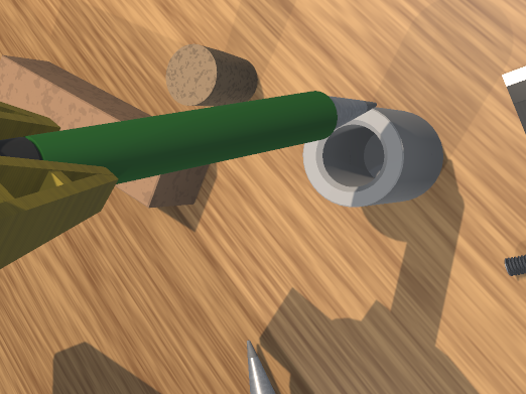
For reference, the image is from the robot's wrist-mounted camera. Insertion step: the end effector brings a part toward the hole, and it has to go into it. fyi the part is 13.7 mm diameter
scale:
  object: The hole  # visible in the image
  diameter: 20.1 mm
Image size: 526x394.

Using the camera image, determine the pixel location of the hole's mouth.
[350, 155]
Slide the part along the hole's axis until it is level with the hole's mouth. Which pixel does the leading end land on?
[389, 106]
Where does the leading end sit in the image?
[374, 104]
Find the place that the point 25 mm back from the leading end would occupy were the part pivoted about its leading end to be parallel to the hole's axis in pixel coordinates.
[338, 99]
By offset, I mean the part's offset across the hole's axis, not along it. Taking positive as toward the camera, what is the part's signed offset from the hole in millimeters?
+10.7 mm
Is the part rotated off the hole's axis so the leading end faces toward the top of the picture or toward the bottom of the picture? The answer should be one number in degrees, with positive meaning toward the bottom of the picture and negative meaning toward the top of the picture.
-10
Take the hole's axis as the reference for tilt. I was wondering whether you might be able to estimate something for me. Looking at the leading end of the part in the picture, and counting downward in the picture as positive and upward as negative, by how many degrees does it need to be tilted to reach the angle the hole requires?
+10°
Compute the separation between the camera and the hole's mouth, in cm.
23.9 cm
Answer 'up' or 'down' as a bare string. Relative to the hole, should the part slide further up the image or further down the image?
down
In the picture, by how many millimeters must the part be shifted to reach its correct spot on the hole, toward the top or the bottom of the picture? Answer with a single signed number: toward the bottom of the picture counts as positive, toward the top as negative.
+16.2 mm
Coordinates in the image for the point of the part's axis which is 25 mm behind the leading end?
[320, 114]
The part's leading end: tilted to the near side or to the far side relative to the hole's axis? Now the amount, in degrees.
12 degrees to the near side
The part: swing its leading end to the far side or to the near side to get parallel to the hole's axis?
far side
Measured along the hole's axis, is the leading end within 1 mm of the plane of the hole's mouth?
no
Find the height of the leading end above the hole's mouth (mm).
11.3
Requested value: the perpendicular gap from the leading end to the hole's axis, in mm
19.4
